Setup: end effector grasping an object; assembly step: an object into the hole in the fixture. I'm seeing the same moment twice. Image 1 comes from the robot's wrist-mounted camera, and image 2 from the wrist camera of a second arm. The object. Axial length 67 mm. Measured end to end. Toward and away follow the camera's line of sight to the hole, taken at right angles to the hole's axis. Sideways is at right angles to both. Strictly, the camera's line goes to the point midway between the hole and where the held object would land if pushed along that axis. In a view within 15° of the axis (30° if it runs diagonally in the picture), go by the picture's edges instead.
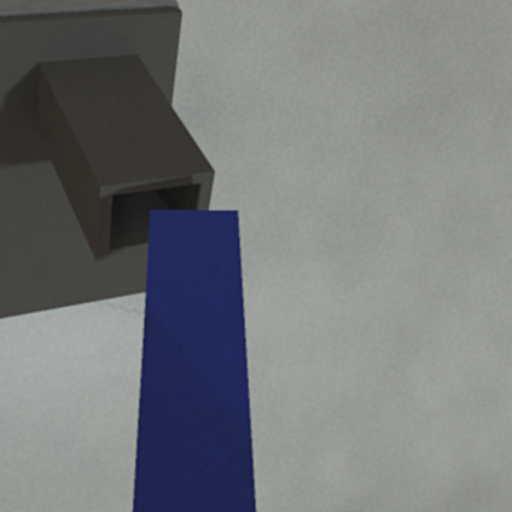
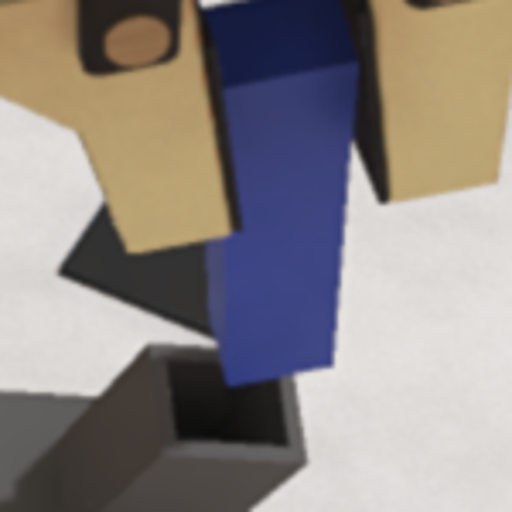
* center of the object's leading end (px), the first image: [194, 233]
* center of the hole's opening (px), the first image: [154, 217]
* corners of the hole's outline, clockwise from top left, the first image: [113, 196], [201, 183], [193, 236], [109, 250]
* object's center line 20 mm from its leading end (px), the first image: [194, 364]
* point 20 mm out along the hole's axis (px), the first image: [215, 328]
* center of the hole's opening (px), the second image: [227, 402]
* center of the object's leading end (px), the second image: [271, 342]
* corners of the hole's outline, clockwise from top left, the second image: [166, 358], [277, 365], [289, 446], [176, 439]
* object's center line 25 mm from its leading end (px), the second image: [272, 246]
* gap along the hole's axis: 8 mm
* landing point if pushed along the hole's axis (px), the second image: [240, 371]
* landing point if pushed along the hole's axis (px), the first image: [170, 193]
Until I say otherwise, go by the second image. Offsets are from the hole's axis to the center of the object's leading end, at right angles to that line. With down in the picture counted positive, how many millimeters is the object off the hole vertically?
-1 mm
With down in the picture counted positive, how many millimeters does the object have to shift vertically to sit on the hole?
1 mm
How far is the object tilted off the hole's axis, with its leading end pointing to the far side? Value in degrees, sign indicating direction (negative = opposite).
17
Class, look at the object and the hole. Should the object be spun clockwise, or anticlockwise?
clockwise
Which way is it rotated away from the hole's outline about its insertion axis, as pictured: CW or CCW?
CCW
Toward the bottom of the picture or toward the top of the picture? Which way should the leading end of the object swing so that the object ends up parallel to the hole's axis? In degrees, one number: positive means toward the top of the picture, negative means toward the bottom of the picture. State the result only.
13
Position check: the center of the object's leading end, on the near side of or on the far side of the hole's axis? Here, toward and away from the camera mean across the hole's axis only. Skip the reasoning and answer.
far side
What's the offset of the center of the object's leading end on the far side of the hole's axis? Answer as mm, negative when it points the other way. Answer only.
4
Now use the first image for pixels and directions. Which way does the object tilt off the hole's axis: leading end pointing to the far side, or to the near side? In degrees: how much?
9 deg to the far side
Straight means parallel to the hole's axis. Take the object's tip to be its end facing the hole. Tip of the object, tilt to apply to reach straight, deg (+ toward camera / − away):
9°
